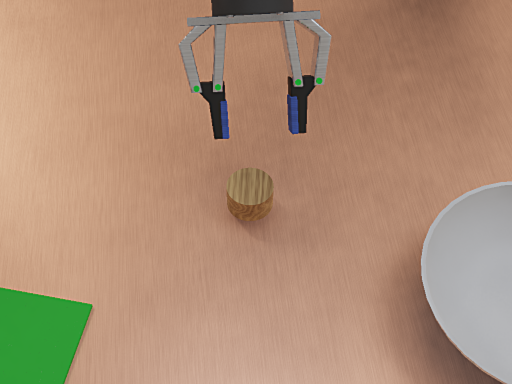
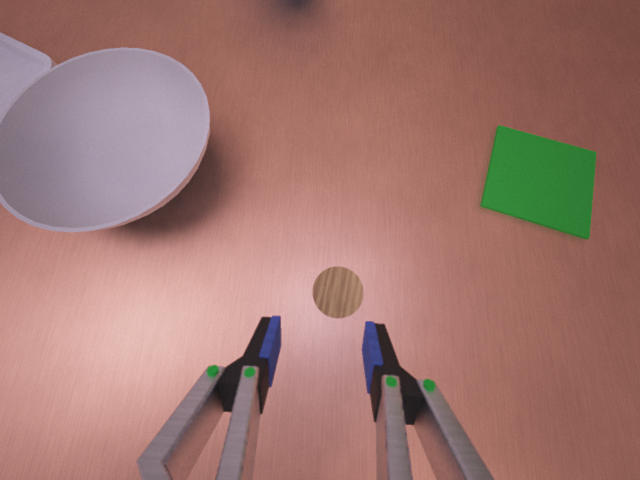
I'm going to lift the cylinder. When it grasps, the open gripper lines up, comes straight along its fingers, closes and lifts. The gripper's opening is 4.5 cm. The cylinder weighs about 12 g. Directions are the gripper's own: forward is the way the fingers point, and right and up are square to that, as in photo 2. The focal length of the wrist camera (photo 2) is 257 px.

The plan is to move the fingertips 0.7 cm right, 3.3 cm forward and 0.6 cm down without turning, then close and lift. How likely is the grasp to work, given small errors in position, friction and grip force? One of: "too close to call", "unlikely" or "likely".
too close to call
